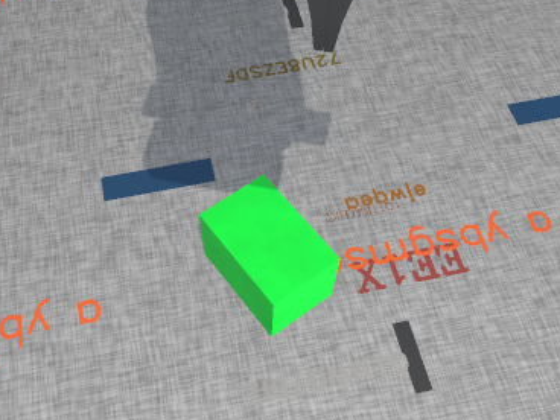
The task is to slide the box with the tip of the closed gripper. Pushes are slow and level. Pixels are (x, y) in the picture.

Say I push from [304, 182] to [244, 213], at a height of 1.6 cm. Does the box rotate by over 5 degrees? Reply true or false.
true

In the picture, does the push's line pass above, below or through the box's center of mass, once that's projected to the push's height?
Above it

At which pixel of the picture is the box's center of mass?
[267, 256]

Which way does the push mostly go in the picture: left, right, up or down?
left
